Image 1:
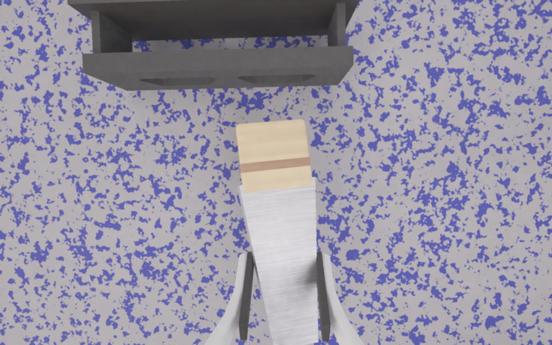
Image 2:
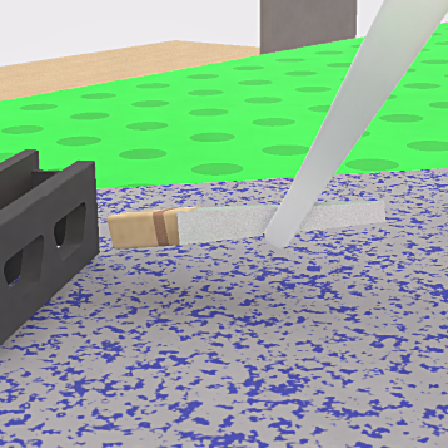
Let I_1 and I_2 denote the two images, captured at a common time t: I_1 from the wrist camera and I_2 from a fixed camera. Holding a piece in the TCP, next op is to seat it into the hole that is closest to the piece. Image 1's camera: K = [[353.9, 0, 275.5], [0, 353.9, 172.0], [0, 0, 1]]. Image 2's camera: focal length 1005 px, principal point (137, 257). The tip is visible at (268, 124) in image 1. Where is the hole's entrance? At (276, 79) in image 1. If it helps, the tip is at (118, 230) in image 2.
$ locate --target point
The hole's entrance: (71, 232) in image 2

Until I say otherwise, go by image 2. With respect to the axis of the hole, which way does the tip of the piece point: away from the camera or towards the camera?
towards
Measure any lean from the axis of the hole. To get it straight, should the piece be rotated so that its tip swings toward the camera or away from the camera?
Away from the camera
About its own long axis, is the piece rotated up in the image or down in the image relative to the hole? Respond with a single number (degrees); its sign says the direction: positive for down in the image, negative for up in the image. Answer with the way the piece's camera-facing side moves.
-13
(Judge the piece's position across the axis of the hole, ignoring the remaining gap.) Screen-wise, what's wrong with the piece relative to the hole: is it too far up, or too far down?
It's too far up on the screen.
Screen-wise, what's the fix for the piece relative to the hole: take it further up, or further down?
Take it further down on the screen.
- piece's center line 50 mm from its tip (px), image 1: (283, 250)
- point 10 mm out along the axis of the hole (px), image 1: (277, 104)
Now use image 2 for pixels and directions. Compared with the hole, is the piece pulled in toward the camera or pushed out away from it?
Pulled in
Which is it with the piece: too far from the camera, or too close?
Too close to the camera, 4.3 mm.
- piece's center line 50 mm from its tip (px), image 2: (269, 219)
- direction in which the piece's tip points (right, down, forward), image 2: [-0.97, 0.07, 0.23]
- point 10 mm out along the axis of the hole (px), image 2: (98, 234)
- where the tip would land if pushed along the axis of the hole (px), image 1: (267, 78)
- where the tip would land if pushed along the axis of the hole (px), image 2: (67, 227)
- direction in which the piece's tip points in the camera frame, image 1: [-0.12, -0.99, 0.05]
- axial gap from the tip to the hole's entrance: 18.3 mm
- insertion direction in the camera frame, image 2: [-0.95, -0.06, 0.29]
